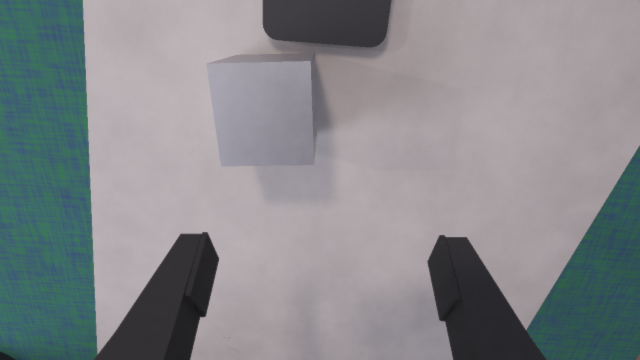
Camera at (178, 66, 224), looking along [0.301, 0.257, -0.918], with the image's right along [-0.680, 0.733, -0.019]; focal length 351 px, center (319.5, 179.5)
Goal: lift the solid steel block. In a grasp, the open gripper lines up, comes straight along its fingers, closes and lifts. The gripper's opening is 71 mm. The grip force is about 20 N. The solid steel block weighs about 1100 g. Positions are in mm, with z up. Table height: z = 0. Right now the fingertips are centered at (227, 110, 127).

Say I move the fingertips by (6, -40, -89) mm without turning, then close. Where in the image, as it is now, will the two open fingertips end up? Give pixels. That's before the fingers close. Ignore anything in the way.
(195, 114) and (328, 115)

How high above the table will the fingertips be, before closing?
39 mm

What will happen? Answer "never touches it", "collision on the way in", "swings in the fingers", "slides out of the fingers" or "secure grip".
secure grip
